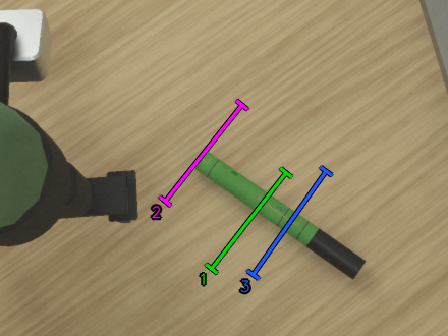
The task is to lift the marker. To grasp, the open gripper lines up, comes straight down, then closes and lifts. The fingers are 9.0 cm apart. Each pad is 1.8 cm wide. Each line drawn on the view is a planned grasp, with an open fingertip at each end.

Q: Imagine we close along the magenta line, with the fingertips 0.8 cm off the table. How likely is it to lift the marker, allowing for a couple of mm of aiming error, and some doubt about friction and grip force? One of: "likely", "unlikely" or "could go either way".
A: likely
